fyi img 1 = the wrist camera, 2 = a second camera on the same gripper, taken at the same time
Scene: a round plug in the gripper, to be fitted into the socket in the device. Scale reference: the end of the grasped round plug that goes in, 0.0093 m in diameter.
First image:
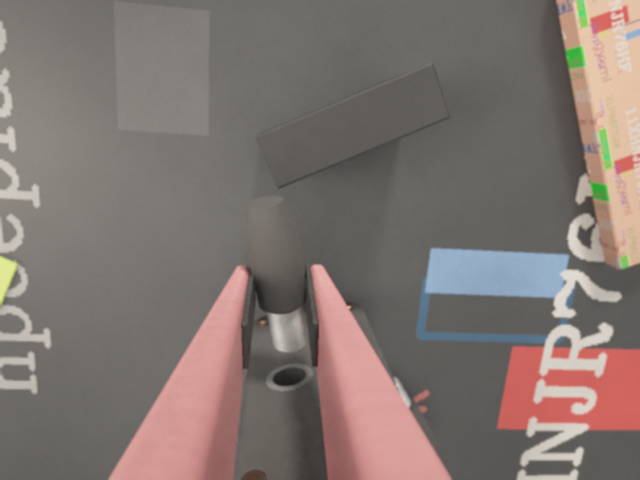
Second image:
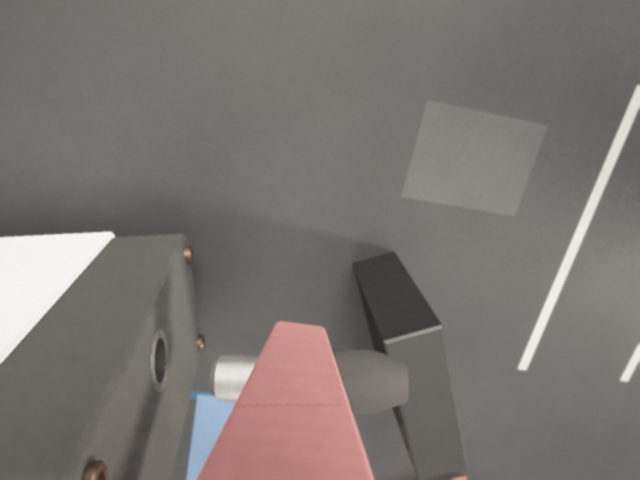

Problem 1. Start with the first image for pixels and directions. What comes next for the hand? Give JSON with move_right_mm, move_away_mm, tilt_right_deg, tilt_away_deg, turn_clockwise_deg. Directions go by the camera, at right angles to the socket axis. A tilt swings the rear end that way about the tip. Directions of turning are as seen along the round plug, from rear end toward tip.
{"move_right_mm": -2.1, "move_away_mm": 4.4, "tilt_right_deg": 0, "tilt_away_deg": 9, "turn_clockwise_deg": 0}
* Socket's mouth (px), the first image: [289, 376]
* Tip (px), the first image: [291, 345]
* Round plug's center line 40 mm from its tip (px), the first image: [265, 202]
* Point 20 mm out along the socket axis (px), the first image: [277, 311]
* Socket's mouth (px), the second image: [160, 360]
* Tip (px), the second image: [214, 377]
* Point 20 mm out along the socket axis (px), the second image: [253, 353]
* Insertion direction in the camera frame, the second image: [-0.99, 0.05, -0.09]
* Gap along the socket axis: 11.7 mm
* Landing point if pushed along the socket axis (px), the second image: [157, 382]
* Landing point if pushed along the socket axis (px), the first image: [298, 383]
